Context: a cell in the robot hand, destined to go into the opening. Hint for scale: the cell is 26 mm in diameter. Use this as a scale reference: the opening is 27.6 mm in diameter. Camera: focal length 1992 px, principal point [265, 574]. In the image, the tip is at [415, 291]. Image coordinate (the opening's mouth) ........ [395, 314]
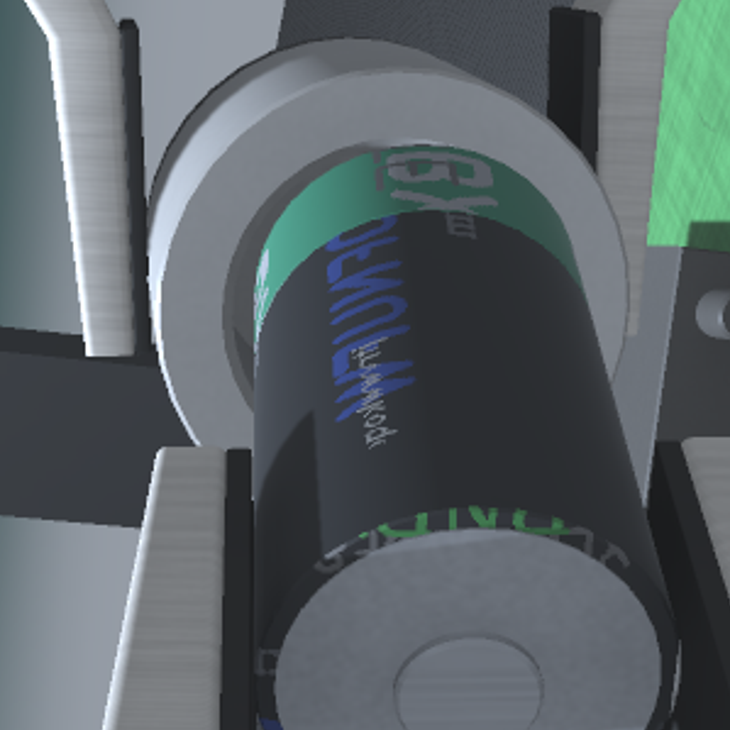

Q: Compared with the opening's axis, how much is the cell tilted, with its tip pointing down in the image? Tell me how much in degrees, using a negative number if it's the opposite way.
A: -17
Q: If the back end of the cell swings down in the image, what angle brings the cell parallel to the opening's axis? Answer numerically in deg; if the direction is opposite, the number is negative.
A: -17
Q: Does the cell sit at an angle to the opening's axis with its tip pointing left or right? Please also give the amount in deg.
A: Right, 4°
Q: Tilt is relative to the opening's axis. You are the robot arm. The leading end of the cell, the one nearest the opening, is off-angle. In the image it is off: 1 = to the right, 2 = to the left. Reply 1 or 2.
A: 1
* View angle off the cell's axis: 29°
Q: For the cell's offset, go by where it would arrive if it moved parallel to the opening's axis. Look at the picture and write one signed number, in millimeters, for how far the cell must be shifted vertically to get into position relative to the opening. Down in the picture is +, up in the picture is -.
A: +3.3 mm
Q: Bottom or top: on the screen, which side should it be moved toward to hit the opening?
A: bottom
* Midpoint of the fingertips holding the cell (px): [448, 535]
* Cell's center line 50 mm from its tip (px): [467, 686]
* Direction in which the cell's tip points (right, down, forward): [0.00, -0.59, 0.80]
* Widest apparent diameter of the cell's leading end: 322 px
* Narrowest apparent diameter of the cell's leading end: 283 px
